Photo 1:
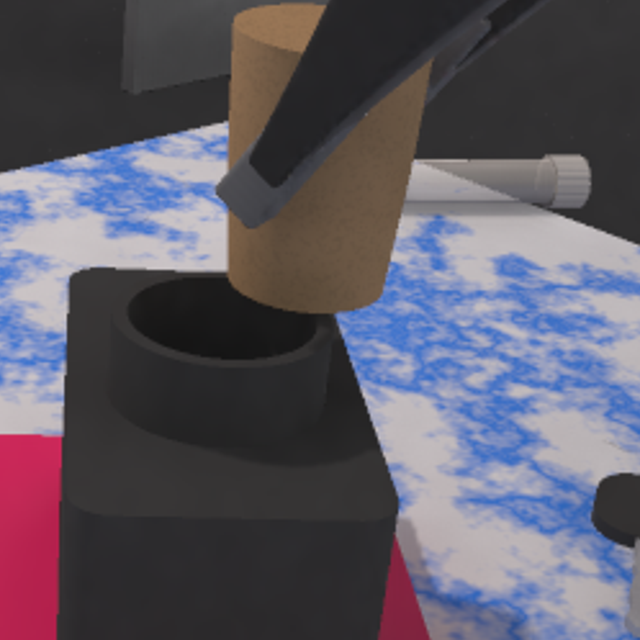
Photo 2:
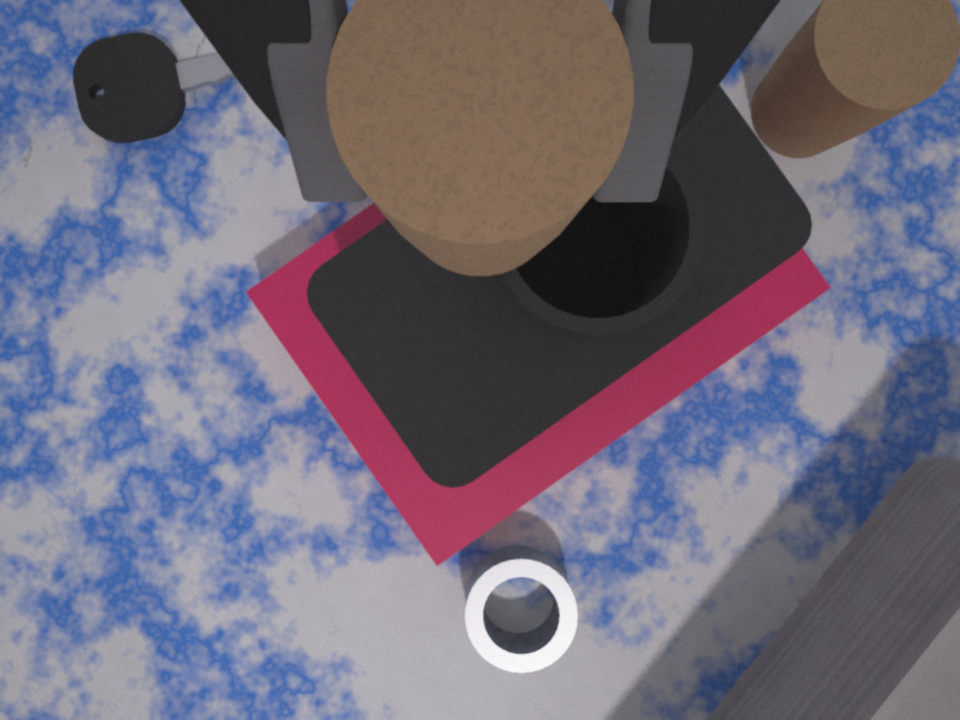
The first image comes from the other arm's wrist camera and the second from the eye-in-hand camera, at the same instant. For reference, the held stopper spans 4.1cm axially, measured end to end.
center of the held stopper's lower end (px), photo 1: (305, 279)
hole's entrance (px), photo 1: (222, 316)
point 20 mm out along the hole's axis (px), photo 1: (233, 193)
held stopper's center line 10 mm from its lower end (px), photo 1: (312, 222)
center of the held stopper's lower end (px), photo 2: (480, 196)
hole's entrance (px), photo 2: (597, 226)
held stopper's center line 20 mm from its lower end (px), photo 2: (480, 156)
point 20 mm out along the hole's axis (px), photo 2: (623, 193)
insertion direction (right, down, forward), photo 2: [0.00, 0.02, 1.00]
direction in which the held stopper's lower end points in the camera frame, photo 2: [0.00, 0.02, 1.00]
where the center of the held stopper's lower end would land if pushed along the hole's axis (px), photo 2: (480, 198)
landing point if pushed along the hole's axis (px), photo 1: (304, 285)
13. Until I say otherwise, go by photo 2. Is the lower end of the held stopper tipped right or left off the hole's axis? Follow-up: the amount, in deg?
0 degrees
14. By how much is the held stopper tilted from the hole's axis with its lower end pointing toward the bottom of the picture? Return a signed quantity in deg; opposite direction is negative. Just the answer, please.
0
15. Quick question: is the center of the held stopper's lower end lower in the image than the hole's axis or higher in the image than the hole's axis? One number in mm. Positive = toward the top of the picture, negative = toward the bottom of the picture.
4.5
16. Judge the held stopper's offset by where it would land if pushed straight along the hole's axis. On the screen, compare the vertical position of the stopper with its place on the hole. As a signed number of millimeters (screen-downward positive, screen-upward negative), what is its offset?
-4.5 mm
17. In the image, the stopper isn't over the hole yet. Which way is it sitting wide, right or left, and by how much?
Left, 18.6 mm
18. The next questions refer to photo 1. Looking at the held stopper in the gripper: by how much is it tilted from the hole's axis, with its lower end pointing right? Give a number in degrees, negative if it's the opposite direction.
0
